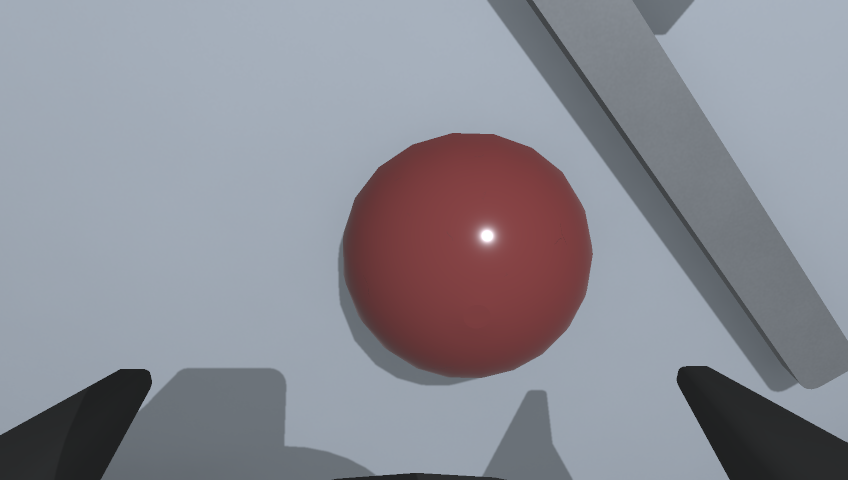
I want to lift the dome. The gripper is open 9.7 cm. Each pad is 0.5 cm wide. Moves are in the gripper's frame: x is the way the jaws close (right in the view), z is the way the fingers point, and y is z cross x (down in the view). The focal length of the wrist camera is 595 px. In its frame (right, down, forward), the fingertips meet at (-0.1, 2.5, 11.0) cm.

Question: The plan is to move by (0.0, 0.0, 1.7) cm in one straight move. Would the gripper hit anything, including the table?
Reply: No.
